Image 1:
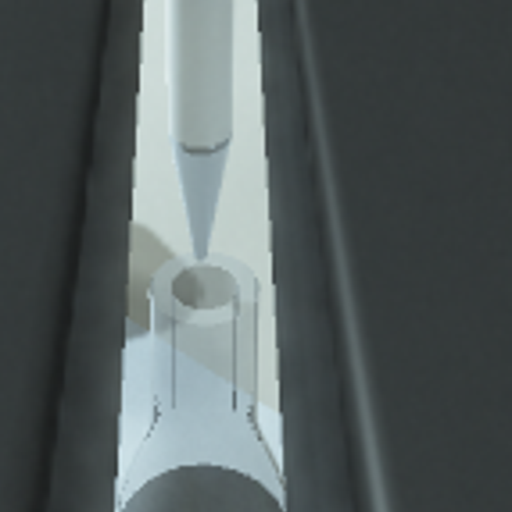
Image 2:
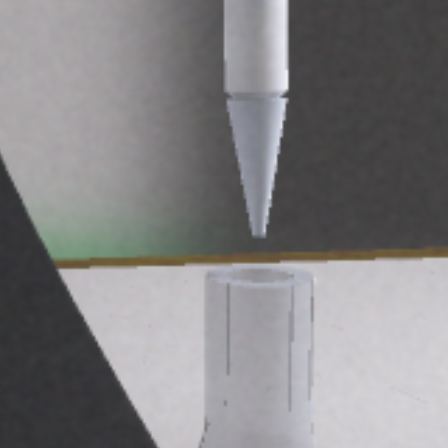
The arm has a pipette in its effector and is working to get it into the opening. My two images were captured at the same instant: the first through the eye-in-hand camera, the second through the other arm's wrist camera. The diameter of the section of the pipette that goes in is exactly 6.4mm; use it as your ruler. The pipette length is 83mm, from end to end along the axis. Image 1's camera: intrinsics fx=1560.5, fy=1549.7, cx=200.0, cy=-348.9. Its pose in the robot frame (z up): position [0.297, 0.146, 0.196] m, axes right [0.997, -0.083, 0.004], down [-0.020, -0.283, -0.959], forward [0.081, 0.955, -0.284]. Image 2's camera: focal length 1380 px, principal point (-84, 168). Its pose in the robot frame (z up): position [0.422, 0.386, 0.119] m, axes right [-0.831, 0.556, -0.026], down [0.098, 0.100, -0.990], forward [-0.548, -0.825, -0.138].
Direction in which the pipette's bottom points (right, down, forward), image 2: [0.04, 0.99, 0.10]
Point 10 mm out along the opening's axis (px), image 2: (260, 185)
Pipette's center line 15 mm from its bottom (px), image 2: (256, 99)
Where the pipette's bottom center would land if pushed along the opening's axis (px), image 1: (200, 290)
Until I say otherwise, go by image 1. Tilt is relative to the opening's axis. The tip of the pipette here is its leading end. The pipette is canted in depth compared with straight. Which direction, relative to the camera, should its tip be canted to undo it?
Toward the camera
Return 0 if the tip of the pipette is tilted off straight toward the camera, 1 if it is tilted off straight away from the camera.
1
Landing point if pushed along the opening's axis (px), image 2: (258, 274)
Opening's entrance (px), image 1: (204, 286)
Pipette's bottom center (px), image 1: (200, 256)
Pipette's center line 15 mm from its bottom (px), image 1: (200, 135)
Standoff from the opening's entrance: 4.3 mm
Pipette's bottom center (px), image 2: (258, 236)
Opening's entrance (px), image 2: (259, 275)
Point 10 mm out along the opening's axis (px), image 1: (204, 206)
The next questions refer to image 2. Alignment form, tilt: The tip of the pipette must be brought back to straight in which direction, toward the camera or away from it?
The tip must be brought back 2° away from the camera.
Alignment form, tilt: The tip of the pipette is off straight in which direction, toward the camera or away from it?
The tip is off straight by 2° toward the camera.
